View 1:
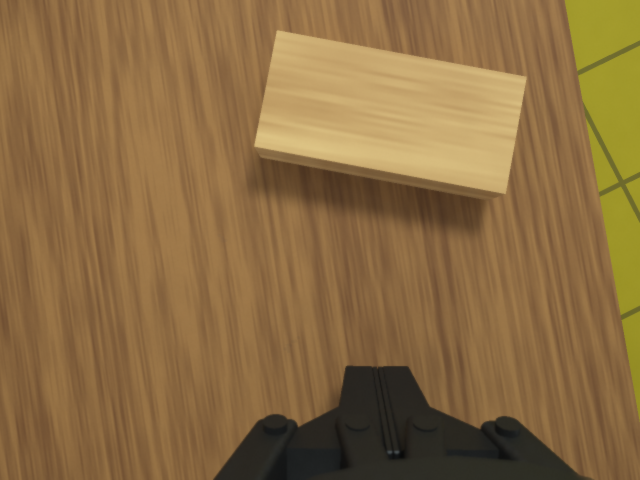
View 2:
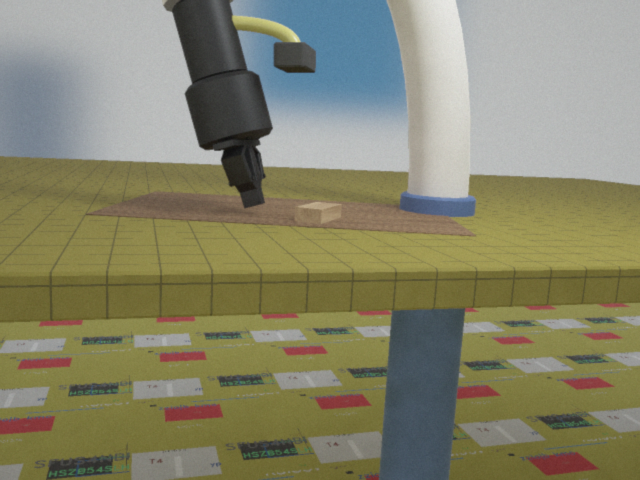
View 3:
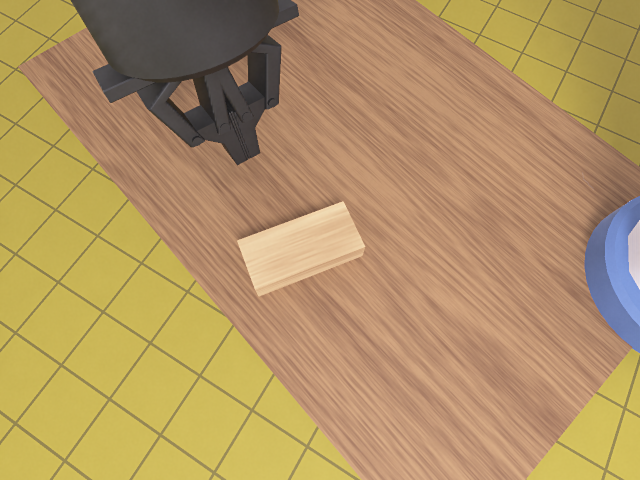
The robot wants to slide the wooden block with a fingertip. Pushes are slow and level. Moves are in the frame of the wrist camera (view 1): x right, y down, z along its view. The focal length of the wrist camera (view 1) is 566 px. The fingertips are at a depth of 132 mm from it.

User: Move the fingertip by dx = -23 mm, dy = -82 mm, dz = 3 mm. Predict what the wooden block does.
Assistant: It slides, and turns clockwise by about 45° (seen from above).

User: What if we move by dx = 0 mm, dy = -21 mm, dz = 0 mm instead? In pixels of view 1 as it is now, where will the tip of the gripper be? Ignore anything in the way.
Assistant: [375, 311]

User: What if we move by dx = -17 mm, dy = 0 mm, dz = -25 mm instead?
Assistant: [299, 440]
